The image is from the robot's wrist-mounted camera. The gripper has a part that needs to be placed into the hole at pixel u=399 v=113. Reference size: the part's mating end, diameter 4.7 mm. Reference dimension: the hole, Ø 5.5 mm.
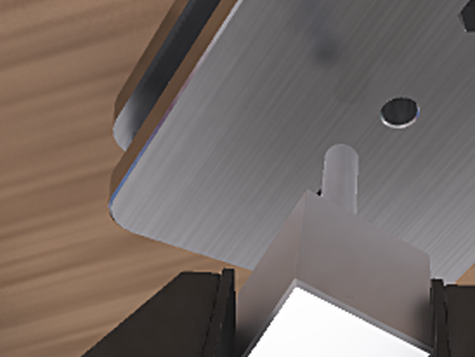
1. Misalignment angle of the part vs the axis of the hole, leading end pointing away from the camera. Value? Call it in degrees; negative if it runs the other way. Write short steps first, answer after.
Leading end at (341, 159)
30 mm back along its center line: (333, 270)
If it were straight, that would be at (365, 326)
The difference has a component of 50.1 px closer to the camera
At about 5.3 px/mm, that's 50.1 / 5.3 = 9.5 mm
Its back end leans asin(9.5 / 30) = 18° that way, so its leading end points farther from the camera
Answer: 18
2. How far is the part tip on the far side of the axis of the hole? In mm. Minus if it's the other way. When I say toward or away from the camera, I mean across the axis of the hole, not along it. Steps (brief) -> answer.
Leading end at (341, 159), hole at (399, 113)
Gap along the axis ≈ 11.7 mm
Pushed straight in, it lands at (333, 104)
Its miss has a component of 19.0 px closer to the camera
Scale that way ≈ 5.11 px/mm
Offset = 19.0 / 5.11 = 3.7 mm
Answer: -3.7
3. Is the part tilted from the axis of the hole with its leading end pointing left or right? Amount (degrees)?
Right, 5 degrees
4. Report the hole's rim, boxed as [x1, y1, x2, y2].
[382, 99, 417, 126]
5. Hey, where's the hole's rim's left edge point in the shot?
(382, 116)
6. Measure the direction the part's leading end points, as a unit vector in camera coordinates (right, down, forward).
[-0.03, -0.51, 0.86]
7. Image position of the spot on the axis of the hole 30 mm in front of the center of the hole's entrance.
(430, 261)
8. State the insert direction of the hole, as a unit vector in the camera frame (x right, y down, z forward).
[-0.15, -0.74, 0.65]
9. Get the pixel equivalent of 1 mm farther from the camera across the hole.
5.0
